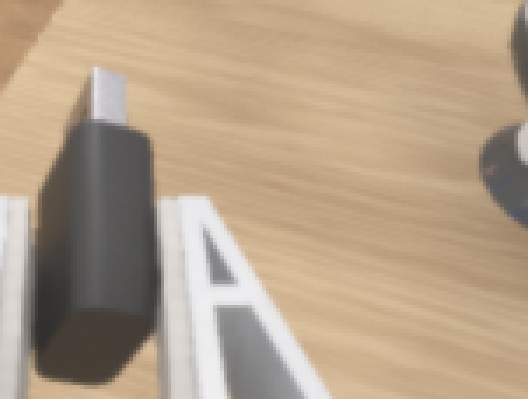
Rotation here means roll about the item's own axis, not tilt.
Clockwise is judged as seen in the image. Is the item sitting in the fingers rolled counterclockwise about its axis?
no
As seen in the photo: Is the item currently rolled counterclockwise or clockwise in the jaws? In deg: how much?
clockwise, 20 deg
